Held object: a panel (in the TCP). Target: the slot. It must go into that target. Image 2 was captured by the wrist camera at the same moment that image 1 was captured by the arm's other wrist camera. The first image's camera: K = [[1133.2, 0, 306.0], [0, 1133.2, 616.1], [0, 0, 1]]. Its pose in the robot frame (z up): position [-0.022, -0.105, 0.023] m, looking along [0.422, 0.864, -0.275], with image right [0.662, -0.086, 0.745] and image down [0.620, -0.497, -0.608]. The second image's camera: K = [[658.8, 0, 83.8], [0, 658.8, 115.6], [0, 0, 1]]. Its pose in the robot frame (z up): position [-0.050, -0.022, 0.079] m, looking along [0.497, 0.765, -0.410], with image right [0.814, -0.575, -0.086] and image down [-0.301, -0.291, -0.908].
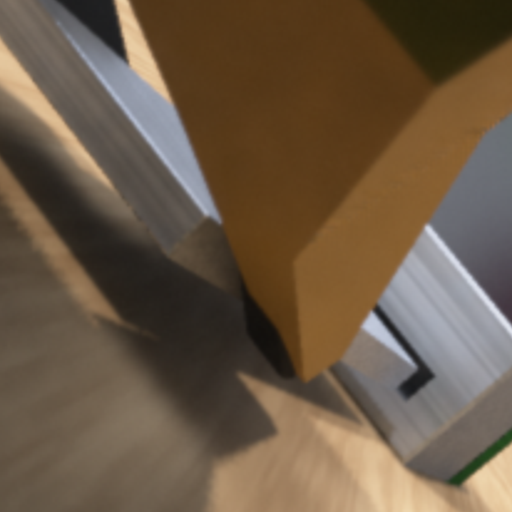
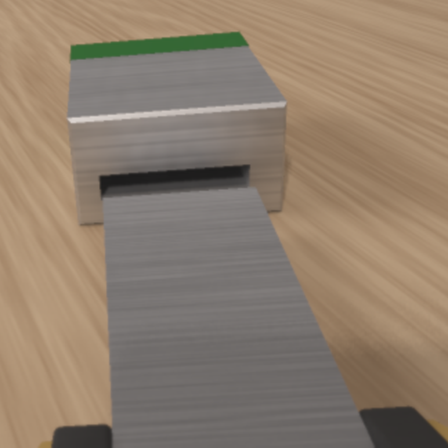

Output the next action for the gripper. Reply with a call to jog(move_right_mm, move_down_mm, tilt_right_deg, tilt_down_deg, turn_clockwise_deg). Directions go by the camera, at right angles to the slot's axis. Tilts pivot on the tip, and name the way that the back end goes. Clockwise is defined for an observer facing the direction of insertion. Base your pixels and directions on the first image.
jog(0.2, -0.2, 0, 0, 0)
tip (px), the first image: x=345, y=304
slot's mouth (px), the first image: x=359, y=313
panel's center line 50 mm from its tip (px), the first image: x=210, y=200
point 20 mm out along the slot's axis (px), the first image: x=320, y=282
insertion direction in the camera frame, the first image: [0.31, -0.04, 0.95]
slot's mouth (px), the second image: x=174, y=182
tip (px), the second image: x=179, y=202
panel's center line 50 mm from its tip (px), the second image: x=229, y=415
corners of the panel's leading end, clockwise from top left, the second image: x=102, y=197, x=255, y=186, x=254, y=207, x=104, y=218
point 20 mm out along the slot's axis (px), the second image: x=188, y=239
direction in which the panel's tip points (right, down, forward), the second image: [0.00, -0.41, 0.91]
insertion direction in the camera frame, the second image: [0.00, -0.41, 0.91]
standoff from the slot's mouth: 7.3 mm
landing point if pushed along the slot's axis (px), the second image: x=174, y=183
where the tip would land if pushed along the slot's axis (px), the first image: x=358, y=314
